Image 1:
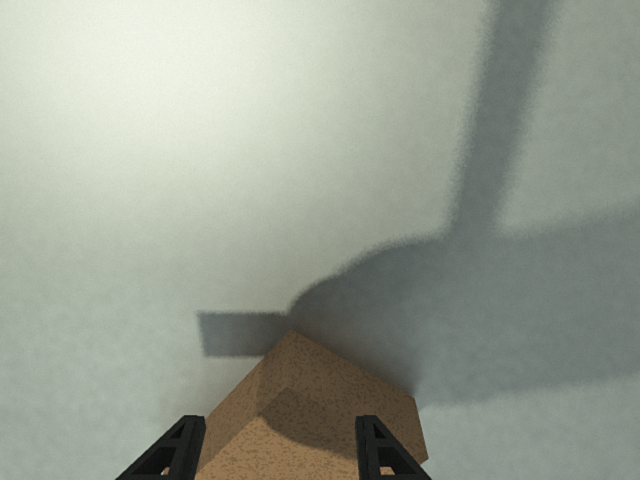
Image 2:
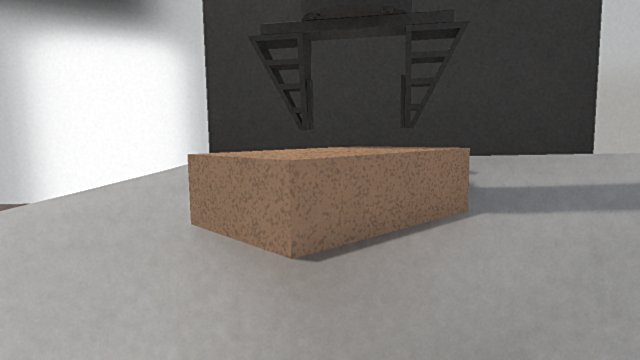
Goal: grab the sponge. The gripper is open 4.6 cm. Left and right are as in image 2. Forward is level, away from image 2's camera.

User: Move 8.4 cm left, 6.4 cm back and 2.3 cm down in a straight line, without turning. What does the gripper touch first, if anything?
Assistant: The sponge
